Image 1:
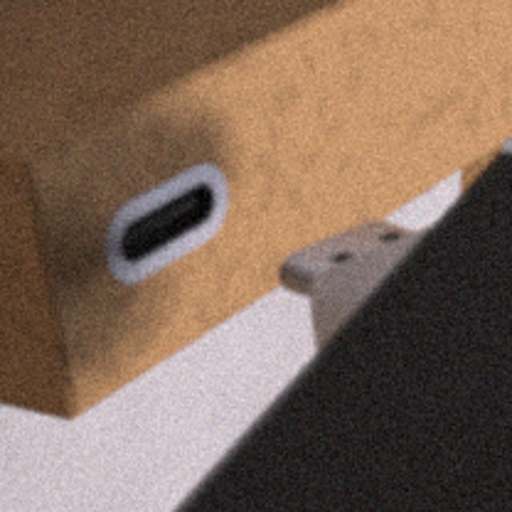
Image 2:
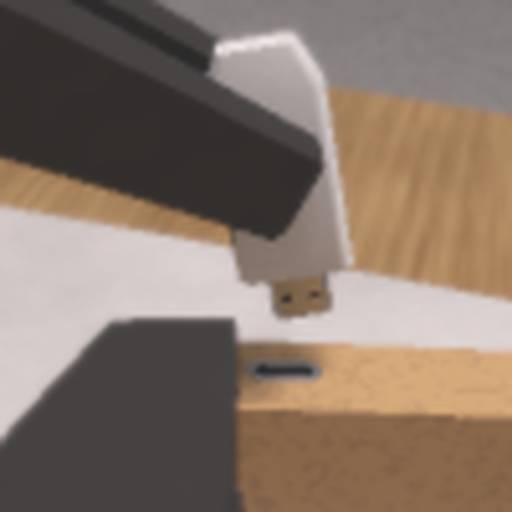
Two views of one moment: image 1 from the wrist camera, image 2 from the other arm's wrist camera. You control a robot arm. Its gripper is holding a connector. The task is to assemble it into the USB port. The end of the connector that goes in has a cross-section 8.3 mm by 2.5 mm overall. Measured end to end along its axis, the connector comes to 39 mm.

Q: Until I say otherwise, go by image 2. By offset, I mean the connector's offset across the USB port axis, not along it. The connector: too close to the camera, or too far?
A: Too close

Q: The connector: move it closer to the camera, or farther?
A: Farther

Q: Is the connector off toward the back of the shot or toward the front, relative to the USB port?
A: Toward the front

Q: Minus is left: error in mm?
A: 2.0 mm

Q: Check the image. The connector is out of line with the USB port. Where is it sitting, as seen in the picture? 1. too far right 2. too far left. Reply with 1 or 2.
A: 1

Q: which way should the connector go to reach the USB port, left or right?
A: left

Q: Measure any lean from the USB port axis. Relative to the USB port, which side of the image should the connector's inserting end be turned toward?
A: Left

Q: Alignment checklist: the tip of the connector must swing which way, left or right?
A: left
